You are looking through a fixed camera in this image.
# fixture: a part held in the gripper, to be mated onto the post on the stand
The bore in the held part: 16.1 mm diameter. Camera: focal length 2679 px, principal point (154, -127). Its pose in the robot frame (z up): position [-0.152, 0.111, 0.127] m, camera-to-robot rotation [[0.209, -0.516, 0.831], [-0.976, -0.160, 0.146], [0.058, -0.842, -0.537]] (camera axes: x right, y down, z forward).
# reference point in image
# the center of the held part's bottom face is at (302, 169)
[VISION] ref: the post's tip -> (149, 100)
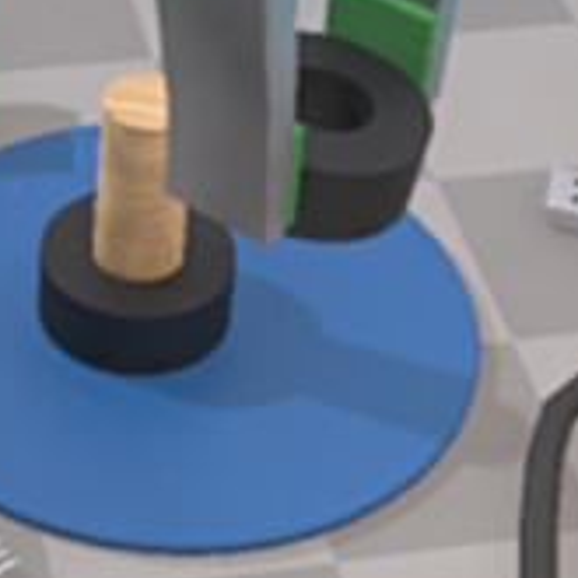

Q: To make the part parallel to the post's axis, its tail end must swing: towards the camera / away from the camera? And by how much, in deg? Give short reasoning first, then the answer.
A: If it were straight, the part would be seen about 52° from end-on
It's seen about 52° from end-on
Its tail end leans 52 - 52 = 0°
Answer: 0°
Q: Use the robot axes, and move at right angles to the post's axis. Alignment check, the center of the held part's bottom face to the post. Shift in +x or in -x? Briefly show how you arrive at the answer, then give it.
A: Move right ≈ -26.0 mm, along [0.13, -0.99, 0.00]
Move away from the camera ≈ 31.4 mm, along [0.99, 0.13, 0.00]
x: -26.0 × 0.13 + 31.4 × 0.99 = 27.7 mm
Answer: +x
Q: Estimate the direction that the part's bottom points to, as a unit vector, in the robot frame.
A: [-0.02, 0.14, -0.99]
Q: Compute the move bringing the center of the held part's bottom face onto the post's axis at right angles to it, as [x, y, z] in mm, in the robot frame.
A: [27.7, 30.0, 0.0]
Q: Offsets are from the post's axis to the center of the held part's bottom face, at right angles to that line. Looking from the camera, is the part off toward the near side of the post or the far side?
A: Near side
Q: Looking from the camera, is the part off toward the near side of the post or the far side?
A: Near side
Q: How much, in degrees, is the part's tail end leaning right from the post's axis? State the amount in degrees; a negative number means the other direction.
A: +8
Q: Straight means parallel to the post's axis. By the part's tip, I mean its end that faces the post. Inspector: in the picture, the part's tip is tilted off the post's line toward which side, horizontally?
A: Left
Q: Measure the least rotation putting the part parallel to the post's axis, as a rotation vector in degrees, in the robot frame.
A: [-8, -1, 0]
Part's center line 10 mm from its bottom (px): (317, 120)
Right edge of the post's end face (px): (194, 105)
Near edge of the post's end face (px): (145, 128)
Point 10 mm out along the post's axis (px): (152, 53)
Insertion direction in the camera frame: [-0.06, 0.84, 0.54]
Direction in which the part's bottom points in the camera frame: [-0.20, 0.82, 0.54]
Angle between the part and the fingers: 8°
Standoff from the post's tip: 13.4 mm
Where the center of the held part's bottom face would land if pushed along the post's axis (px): (295, 234)
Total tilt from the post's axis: 8°
